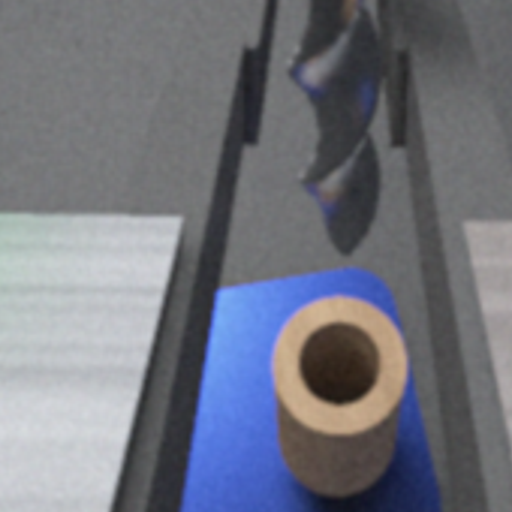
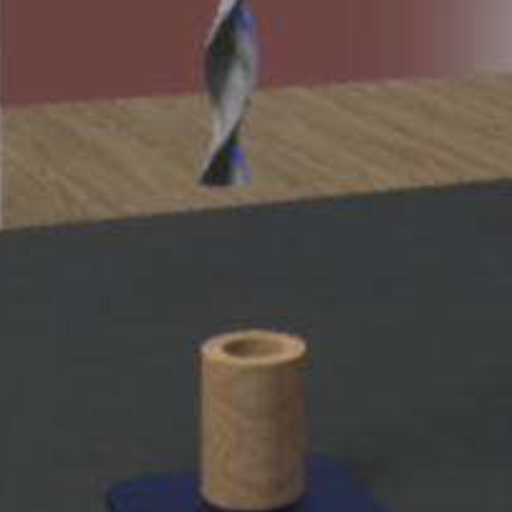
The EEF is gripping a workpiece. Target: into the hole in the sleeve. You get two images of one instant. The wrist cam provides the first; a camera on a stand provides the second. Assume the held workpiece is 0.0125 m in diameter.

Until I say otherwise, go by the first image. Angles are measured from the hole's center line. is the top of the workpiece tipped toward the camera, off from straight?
yes
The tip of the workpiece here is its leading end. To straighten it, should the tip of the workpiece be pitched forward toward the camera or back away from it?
The tip should be pitched forward toward the camera.
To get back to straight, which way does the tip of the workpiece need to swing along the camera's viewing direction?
Toward the camera
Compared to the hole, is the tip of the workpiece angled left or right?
Right.
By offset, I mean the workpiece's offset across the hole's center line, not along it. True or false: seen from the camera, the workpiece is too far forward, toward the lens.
False
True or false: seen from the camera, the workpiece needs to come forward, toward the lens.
True
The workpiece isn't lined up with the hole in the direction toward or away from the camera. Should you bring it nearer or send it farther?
Nearer
